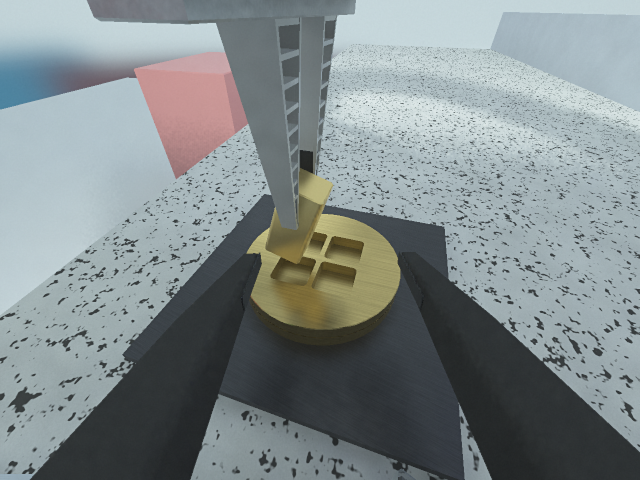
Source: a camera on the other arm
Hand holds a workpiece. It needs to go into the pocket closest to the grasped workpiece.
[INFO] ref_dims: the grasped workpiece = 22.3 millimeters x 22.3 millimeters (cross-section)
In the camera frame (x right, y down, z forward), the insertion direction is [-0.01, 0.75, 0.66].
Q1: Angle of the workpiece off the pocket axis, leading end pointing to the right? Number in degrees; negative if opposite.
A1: -16

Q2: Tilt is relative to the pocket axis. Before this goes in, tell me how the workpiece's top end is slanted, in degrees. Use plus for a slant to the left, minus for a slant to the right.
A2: -16°

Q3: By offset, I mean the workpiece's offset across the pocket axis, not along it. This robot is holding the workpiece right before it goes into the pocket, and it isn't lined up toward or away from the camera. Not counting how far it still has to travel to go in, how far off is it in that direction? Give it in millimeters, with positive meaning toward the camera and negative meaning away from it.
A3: -8 mm

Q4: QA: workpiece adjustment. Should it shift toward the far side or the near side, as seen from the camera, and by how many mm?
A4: Near side, 8 mm

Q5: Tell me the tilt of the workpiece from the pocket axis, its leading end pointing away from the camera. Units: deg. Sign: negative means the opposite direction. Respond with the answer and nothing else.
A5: 6

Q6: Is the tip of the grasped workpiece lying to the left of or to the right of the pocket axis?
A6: left

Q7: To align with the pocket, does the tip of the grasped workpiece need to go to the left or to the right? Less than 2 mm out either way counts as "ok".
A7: right

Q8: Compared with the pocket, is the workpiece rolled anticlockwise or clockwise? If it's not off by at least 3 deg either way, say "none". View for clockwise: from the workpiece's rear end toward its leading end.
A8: none

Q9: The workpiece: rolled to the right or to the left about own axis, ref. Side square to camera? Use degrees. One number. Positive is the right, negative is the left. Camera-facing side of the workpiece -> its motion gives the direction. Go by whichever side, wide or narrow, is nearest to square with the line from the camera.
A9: -9
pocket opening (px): (293, 268)
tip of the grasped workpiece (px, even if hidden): (287, 245)
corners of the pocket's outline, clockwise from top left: (283, 252), (317, 259), (305, 287), (268, 277)
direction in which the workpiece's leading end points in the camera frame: [-0.30, 0.67, 0.68]

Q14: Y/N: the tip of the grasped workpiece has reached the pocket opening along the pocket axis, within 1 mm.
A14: no
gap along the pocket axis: 13 mm
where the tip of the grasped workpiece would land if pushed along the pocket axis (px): (289, 259)
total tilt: 17 deg
